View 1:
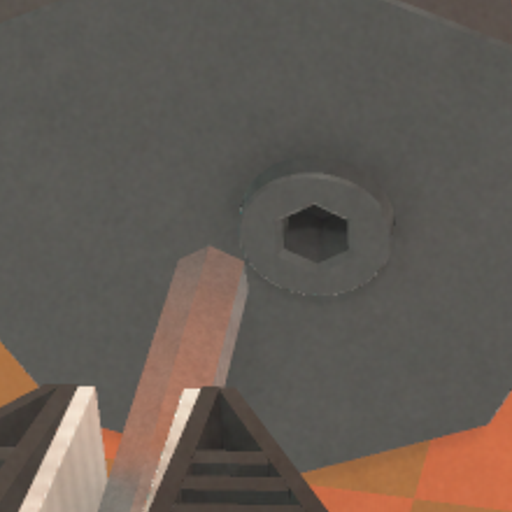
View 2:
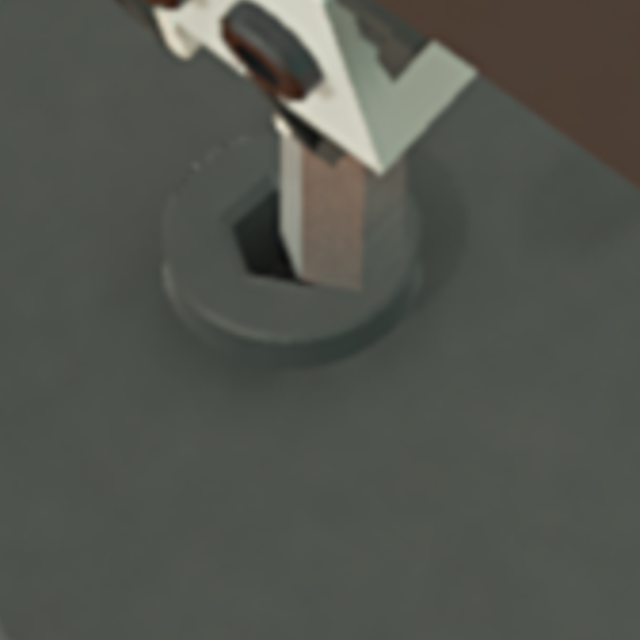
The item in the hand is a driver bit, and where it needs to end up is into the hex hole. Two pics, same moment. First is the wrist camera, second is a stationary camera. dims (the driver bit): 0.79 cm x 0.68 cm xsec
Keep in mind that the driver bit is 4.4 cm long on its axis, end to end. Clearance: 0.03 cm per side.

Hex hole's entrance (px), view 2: (291,230)
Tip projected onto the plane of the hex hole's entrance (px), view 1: (229,206)
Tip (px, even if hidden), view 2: (342,246)
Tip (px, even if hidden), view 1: (214,271)
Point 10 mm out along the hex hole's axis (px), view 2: (285,141)
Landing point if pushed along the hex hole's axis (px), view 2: (347,347)

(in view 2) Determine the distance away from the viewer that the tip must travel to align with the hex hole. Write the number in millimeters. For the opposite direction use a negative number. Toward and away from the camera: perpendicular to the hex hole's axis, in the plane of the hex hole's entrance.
9.9

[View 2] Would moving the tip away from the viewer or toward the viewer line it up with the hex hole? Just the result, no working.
Away
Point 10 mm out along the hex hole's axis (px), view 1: (307,296)
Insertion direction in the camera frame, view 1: [0.01, -0.65, 0.76]
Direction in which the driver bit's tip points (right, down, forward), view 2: [-0.03, 0.50, 0.87]

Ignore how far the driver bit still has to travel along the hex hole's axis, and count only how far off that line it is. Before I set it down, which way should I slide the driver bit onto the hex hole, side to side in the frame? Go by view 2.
Left
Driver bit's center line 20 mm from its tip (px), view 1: (174,412)
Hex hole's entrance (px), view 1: (315,238)
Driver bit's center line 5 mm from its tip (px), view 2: (342,201)
